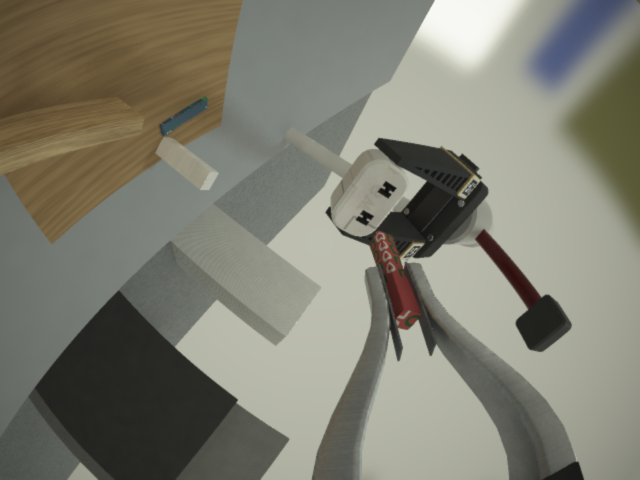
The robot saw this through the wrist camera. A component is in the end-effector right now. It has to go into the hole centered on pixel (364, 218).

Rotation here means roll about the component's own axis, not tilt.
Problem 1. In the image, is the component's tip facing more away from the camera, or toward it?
away
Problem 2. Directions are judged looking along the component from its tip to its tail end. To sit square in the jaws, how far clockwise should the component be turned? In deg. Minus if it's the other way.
+28.5
